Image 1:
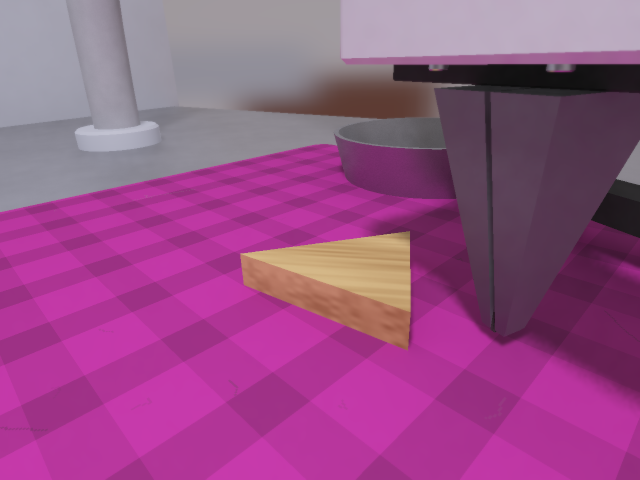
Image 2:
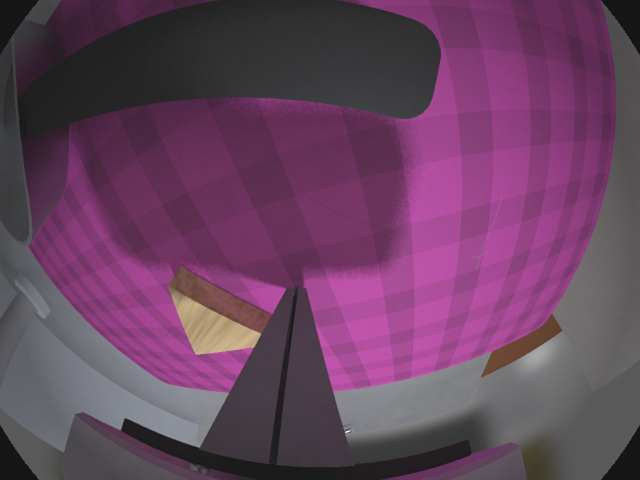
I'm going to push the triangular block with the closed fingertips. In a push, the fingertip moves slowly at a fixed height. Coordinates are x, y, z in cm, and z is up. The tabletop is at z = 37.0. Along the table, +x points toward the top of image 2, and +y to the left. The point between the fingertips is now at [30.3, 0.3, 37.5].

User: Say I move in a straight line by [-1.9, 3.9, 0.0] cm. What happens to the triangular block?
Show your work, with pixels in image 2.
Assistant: The push goes from [297, 293] to [229, 313].
In image 2, it goes mostly left.
The center of mass is at [216, 323]. Projected to the push's height, it's at [217, 319].
The push's line passes through the center of mass.
Pushing left, through the center of mass, slides it with almost no turn.
Answer: It slides along with almost no turn.
